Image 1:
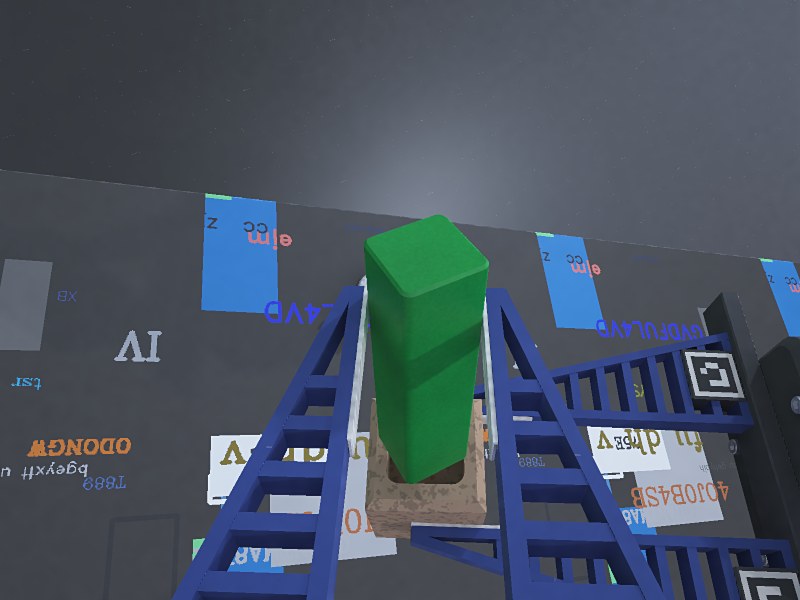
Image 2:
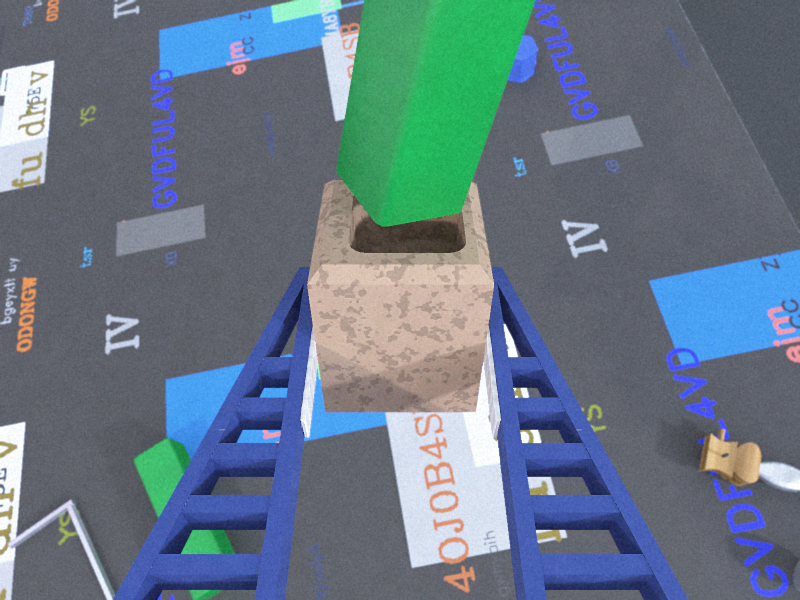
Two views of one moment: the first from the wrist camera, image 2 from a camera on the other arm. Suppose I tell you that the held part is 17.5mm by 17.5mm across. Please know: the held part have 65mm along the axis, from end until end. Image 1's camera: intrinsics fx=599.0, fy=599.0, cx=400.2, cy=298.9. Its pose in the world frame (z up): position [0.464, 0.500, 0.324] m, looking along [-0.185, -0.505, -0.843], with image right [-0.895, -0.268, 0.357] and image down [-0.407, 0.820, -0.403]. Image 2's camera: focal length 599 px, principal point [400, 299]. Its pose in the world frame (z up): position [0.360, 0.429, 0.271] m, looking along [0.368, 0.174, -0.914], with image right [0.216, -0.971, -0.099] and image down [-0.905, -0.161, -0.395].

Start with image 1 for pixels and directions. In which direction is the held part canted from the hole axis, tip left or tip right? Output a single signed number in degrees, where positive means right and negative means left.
-2
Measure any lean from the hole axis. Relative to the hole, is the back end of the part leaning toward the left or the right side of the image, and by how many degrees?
Toward the right side, 2 degrees
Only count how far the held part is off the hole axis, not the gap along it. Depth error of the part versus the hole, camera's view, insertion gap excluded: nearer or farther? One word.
nearer
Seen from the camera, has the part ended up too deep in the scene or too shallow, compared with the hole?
Too shallow
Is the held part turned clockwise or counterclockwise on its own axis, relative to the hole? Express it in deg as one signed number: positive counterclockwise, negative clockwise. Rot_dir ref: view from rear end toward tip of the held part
30
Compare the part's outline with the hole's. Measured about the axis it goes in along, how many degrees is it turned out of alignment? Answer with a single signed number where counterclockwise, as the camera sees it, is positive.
+30 degrees
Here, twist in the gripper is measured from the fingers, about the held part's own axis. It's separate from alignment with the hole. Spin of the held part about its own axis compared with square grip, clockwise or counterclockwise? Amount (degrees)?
counterclockwise, 30°
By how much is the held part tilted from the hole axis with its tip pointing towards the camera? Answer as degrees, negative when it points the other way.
12
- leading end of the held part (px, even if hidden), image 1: [422, 444]
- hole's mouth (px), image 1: [425, 445]
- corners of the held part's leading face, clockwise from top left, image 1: [379, 433], [433, 408], [466, 456], [409, 485]
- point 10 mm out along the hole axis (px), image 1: [424, 432]
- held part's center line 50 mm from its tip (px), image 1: [424, 310]
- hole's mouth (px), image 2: [407, 218]
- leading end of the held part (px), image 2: [398, 192]
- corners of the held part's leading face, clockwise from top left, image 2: [336, 171], [413, 161], [460, 213], [379, 227]
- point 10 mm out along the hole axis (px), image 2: [407, 169]
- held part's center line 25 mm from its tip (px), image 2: [433, 52]
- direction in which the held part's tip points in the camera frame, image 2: [-0.21, 0.70, 0.68]
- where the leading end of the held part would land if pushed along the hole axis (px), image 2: [398, 215]
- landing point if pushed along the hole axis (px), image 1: [422, 451]
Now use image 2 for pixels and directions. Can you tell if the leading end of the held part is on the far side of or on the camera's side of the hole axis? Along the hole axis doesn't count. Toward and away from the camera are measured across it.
far side
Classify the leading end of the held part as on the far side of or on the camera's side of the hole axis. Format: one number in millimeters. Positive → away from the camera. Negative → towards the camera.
1
